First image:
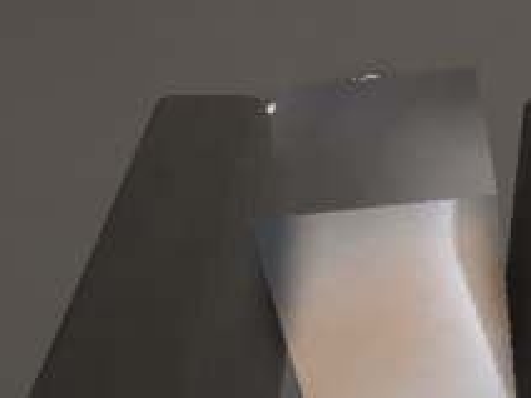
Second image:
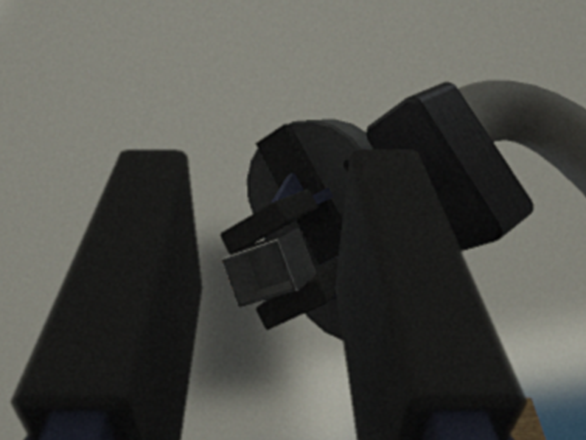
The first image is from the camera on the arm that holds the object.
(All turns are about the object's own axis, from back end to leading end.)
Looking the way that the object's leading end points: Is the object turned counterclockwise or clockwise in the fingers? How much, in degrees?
counterclockwise, 8 degrees
